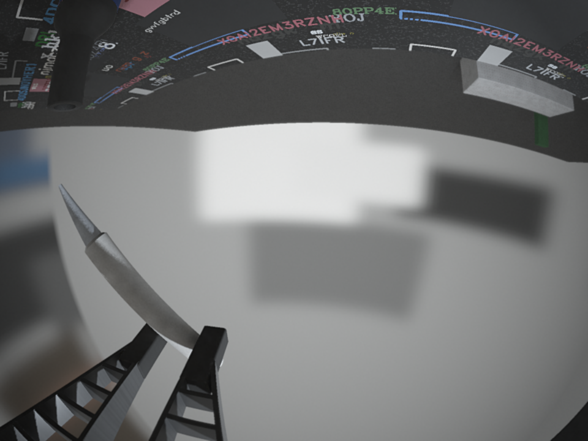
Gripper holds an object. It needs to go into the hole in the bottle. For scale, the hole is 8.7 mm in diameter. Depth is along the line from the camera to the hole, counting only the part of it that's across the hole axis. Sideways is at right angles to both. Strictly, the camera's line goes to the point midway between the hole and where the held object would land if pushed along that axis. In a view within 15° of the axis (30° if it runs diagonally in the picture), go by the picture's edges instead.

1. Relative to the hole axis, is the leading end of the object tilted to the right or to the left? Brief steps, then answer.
Leading end at [60, 185]
50 mm back along its center line: [143, 299]
If it were straight, that would be at [89, 313]
The difference has a component of 49.5 px to the right
At about 2.4 px/mm, that's 49.5 / 2.4 = 20.6 mm
Its rear end leans asin(20.6 / 50) = 24° that way, so its leading end points to the left
Answer: Left
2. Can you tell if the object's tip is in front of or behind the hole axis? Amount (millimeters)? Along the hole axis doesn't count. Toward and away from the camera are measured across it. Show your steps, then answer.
Leading end at [60, 185], hole at [64, 107]
Gap along the axis ≈ 26.1 mm
Pushed straight in, it lands at [60, 109]
Its miss has a component of 1.6 px away from the viewer
Scale that way ≈ 0.7 px/mm
Offset = 1.6 / 0.7 = 2.3 mm
Answer: 2.3 mm behind
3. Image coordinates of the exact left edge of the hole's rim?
[53, 107]
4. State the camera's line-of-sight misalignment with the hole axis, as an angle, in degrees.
76
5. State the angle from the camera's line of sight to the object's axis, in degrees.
69
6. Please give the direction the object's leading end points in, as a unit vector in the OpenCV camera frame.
[-0.53, -0.79, -0.32]
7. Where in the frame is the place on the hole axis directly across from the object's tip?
[63, 184]
